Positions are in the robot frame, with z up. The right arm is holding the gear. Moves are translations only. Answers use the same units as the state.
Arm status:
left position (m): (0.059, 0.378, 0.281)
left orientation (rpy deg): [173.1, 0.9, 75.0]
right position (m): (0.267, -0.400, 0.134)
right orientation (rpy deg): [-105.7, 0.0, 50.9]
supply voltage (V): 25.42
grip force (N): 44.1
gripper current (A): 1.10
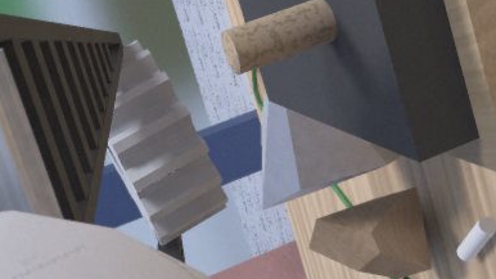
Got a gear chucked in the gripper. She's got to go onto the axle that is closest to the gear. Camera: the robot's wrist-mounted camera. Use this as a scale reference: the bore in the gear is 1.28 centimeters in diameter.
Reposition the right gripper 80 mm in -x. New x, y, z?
(0.187, -0.400, 0.134)
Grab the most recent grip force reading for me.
44.1 N
